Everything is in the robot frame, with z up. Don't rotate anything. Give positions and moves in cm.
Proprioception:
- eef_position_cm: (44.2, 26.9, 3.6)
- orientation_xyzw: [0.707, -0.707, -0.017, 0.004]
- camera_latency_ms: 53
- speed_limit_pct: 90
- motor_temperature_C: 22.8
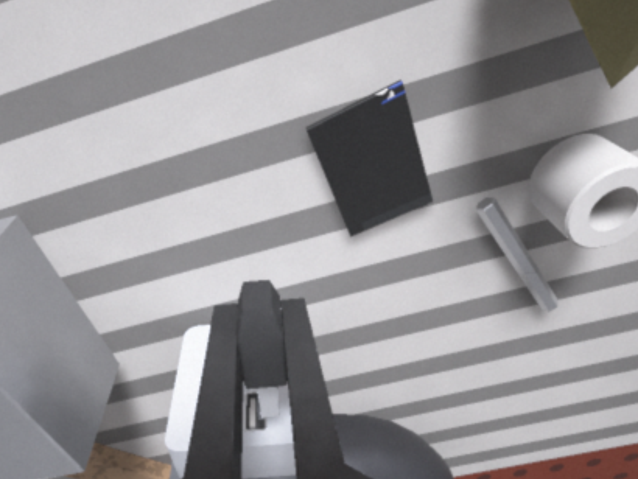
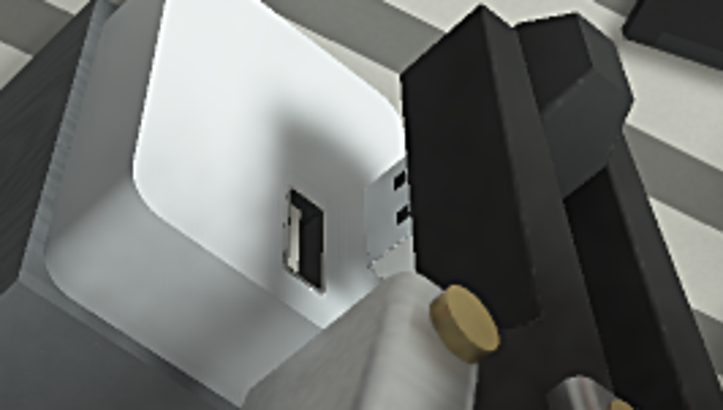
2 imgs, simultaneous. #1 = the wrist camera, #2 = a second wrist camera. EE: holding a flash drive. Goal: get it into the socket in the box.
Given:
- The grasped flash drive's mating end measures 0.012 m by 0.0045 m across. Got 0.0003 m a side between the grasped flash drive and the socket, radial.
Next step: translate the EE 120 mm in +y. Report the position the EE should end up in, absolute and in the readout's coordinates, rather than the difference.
(44.2, 38.9, 3.6)
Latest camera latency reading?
53 ms
